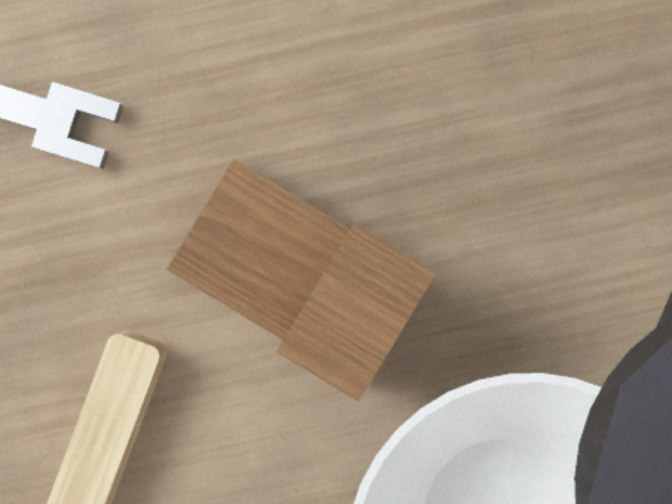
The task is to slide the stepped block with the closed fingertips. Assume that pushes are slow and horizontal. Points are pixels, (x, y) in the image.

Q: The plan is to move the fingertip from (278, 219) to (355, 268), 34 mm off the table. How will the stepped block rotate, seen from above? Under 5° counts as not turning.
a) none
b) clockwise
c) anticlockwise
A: b
